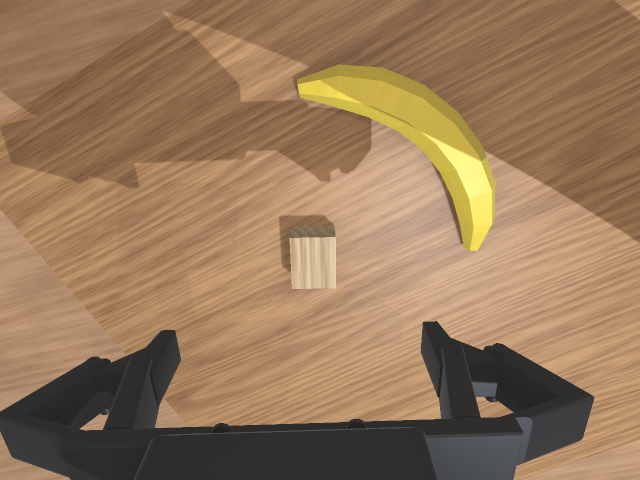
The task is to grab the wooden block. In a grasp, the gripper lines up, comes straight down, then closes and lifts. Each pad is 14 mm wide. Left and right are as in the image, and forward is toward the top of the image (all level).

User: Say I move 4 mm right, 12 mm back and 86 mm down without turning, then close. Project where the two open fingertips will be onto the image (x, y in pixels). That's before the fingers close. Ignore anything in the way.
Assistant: (233, 271) and (392, 265)

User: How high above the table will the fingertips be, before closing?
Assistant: 23 mm

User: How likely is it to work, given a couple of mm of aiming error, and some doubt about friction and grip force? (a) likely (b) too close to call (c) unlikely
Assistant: c
